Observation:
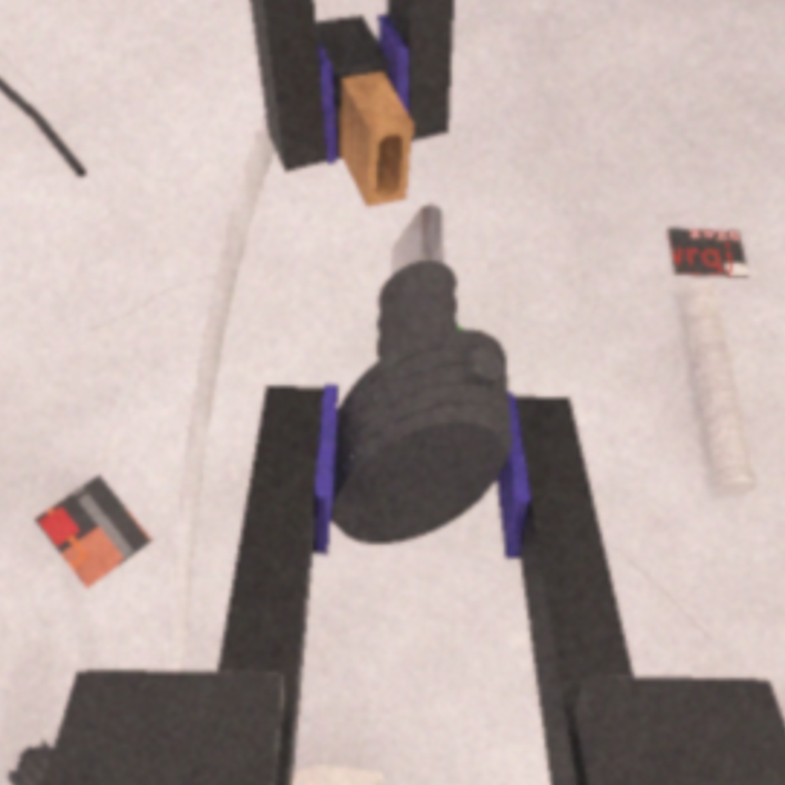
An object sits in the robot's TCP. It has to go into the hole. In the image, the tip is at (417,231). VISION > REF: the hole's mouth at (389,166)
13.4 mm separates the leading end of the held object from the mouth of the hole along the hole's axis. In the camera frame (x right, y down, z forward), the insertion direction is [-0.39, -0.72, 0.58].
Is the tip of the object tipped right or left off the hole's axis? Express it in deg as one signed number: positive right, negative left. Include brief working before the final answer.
Tip at (417,231)
30 mm back along its center line: (416,390)
If it were straight, that would be at (497,378)
The difference has a component of 75.6 px left
At about 7.42 px/mm, that's 75.6 / 7.42 = 10.2 mm
Its rear end leans asin(10.2 / 30) = 20° that way, so its tip points right
Answer: 20

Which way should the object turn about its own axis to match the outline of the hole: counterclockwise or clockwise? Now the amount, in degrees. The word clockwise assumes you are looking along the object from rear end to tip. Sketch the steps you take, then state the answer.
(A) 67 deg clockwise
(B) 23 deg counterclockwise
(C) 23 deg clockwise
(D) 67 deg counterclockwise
Across its tip, its midline runs from (406,226) to (428,235)
Matched to the hole, that would run from (405,230) to (429,231)
So it's rolled about 23° clockwise
Answer: B

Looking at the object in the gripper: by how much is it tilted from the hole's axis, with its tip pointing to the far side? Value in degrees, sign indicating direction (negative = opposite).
8

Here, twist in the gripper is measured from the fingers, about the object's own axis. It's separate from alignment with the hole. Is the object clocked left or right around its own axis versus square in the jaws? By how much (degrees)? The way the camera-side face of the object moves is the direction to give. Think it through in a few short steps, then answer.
Across its tip, its midline runs from (406,226) to (428,235)
Square in the fingers, that would run from (405,230) to (429,231)
So it's rolled about 23° right
Answer: Right, 23 deg

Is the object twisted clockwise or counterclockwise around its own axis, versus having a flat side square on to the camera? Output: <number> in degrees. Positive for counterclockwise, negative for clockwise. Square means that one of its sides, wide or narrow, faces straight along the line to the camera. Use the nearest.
-27
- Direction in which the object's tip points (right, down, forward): [-0.03, -0.77, 0.64]
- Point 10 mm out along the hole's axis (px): (411,207)
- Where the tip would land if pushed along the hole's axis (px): (387,175)
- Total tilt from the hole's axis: 21 deg
